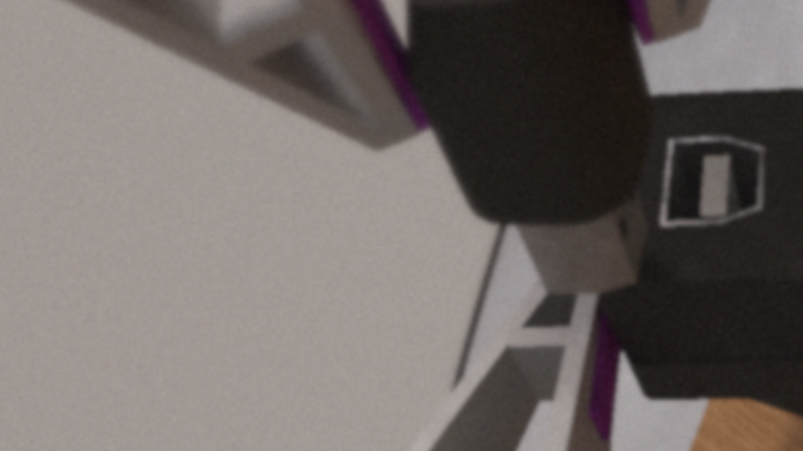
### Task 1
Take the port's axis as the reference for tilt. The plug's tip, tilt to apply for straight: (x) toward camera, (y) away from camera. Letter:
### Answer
y
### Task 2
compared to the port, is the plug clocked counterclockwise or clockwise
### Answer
clockwise
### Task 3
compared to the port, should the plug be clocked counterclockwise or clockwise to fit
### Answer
counterclockwise
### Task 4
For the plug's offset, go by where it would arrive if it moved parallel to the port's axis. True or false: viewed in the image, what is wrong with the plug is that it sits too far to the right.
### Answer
False
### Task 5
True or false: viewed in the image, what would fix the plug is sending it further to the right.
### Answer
True
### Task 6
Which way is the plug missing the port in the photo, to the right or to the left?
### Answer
It's missing it to the left.
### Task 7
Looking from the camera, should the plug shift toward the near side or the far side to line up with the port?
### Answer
Far side
